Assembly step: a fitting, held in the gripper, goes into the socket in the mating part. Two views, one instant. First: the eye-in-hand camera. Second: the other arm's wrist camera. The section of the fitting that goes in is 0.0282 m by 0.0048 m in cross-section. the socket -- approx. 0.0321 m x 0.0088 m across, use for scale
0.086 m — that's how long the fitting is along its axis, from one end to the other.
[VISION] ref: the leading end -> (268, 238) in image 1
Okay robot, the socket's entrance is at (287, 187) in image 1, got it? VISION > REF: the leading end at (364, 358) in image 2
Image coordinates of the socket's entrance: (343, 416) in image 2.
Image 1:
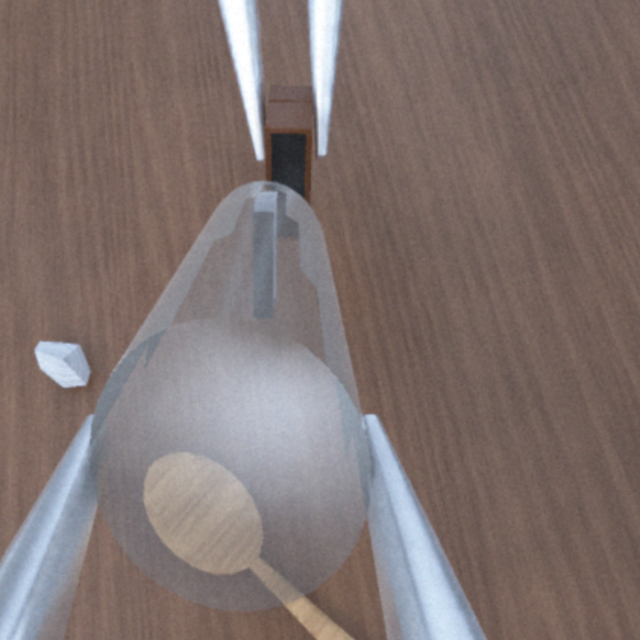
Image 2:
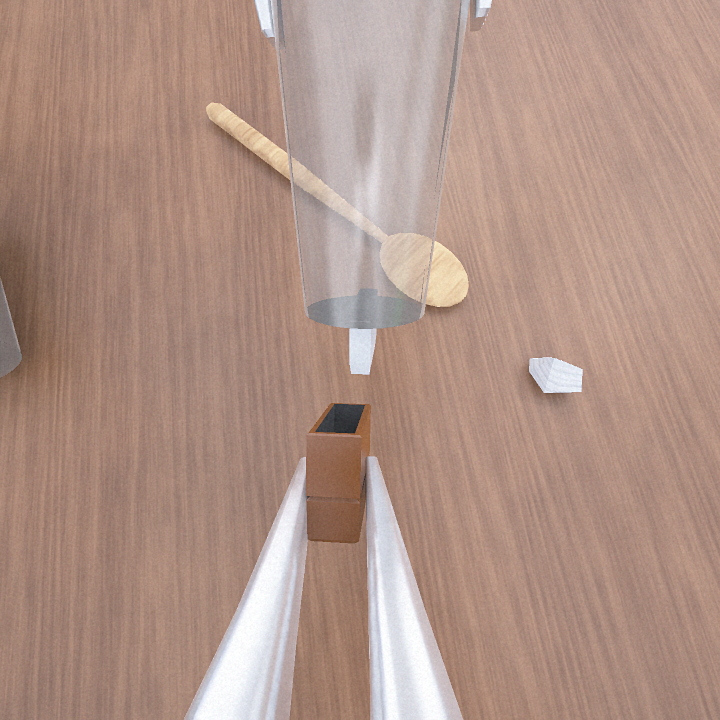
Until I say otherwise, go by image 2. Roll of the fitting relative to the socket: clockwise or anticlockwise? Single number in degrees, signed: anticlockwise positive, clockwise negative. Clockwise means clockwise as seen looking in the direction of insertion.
0
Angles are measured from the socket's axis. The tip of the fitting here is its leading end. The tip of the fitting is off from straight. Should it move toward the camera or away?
toward
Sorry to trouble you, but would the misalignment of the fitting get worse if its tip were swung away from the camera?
Yes
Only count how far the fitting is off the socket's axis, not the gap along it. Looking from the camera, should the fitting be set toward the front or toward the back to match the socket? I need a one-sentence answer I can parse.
It should be set toward the front.
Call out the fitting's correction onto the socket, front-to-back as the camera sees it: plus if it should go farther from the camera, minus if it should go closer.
-5.7 mm
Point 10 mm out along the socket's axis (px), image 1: (286, 209)
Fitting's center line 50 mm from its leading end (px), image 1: (250, 347)
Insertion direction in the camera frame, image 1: [0.09, -0.65, 0.76]
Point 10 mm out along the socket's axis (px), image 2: (344, 377)
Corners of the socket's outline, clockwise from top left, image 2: (334, 403), (365, 404), (355, 433), (314, 431)
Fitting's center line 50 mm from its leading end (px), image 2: (368, 148)
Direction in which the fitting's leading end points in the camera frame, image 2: [-0.02, 0.95, 0.30]
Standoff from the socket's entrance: 14.2 mm
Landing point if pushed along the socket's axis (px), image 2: (362, 412)
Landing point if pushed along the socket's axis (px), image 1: (271, 206)
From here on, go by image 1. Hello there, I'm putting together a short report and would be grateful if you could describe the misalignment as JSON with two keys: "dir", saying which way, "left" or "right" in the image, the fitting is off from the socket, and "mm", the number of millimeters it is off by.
{"dir": "left", "mm": 4.0}
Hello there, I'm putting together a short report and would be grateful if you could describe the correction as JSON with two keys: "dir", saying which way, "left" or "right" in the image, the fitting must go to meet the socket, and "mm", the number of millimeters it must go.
{"dir": "right", "mm": 4.0}
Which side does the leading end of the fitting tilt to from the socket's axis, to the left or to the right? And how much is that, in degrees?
Right, 1°
